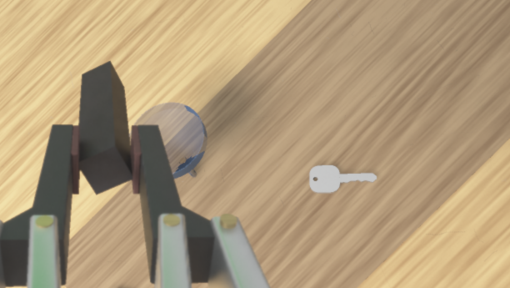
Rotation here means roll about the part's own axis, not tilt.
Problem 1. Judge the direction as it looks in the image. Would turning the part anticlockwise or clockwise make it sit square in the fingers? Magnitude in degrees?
27° clockwise
